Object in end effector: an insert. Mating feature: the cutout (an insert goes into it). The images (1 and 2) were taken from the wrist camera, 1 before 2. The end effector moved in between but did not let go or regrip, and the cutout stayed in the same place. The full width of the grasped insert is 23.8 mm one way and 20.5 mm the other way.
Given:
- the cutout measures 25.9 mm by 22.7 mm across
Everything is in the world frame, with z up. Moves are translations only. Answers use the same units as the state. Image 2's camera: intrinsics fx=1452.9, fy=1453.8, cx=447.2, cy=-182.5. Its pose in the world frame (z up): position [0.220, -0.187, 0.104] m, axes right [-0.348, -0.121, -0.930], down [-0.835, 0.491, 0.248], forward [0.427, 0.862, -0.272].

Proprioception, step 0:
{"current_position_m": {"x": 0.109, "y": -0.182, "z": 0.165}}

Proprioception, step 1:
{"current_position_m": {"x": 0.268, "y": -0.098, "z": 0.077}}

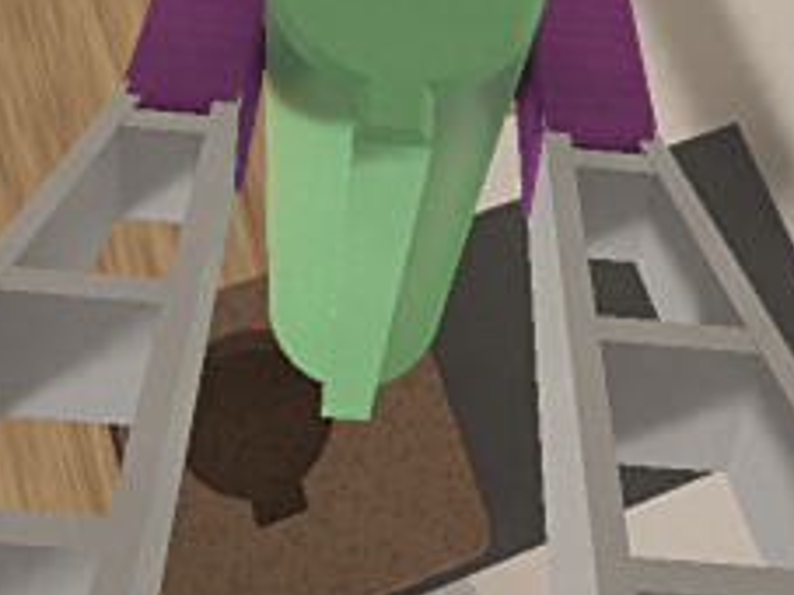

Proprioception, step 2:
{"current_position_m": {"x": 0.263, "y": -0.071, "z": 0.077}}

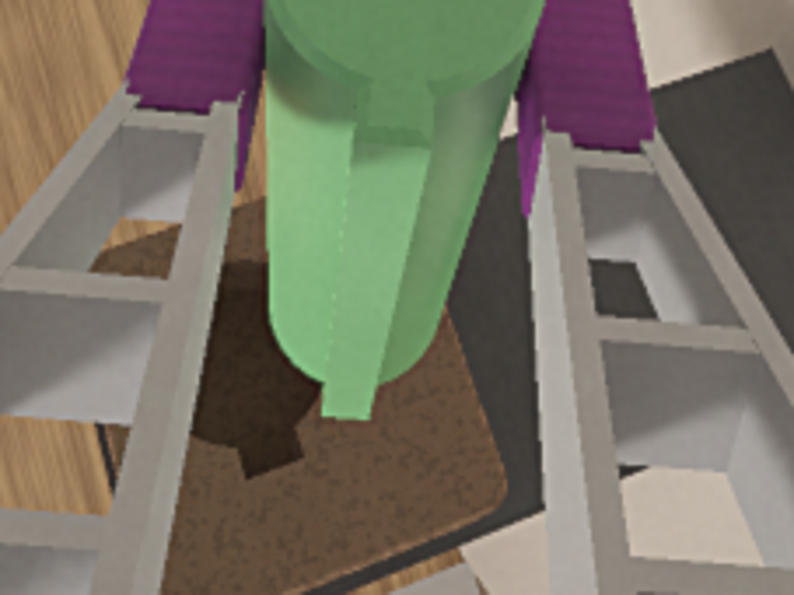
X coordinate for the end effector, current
0.263 m

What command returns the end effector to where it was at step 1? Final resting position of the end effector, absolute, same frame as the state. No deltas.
{"x": 0.268, "y": -0.098, "z": 0.077}

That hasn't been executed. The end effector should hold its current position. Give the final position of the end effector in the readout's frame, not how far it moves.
{"x": 0.263, "y": -0.071, "z": 0.077}
